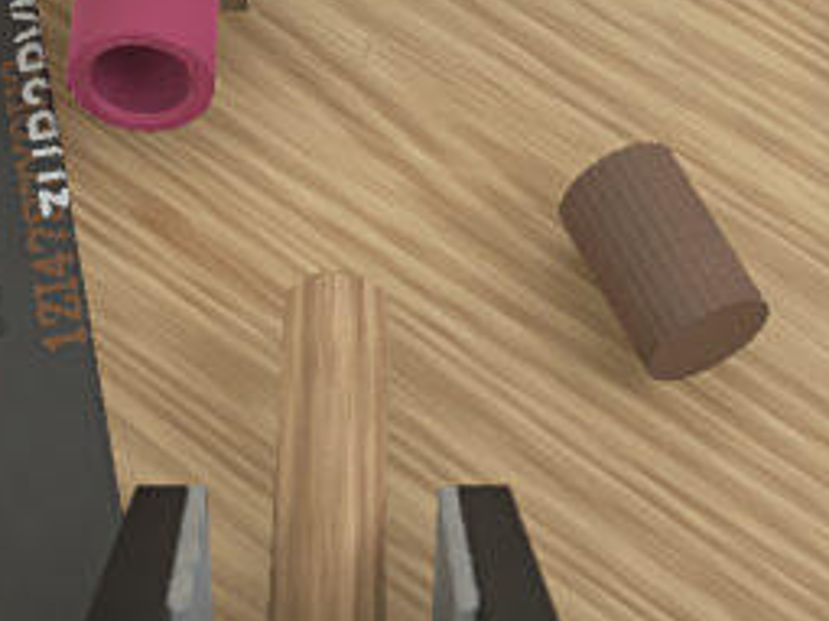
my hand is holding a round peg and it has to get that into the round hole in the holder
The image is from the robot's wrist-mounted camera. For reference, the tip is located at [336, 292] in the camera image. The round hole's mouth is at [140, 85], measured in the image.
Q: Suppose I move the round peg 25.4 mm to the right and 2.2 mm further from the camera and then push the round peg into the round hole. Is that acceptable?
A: Not yet. That move goes the wrong way. Move the round peg 25.4 mm to the left and 2.2 mm further from the camera. Then push it straight in.
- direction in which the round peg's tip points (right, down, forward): [0.03, -0.91, 0.41]
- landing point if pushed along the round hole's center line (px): [338, 87]
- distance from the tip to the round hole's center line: 25.4 mm
